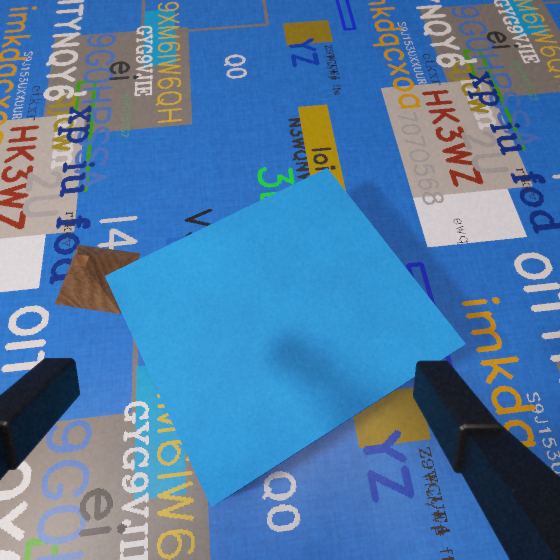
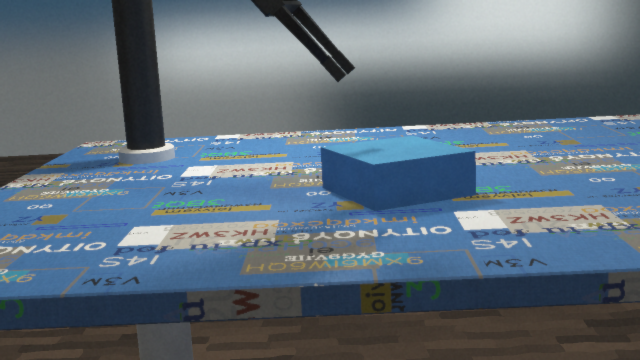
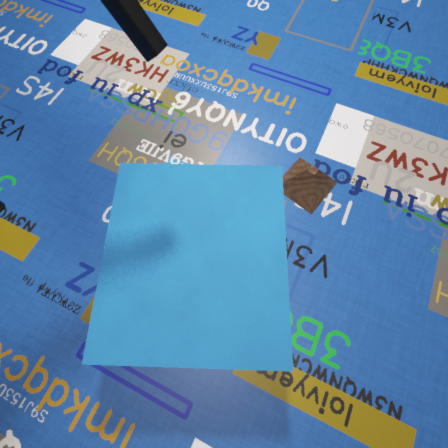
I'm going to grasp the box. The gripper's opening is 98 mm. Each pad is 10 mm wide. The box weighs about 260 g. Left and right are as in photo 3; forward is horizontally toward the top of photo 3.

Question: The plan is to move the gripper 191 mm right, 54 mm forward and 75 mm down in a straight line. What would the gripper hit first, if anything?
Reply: Nothing
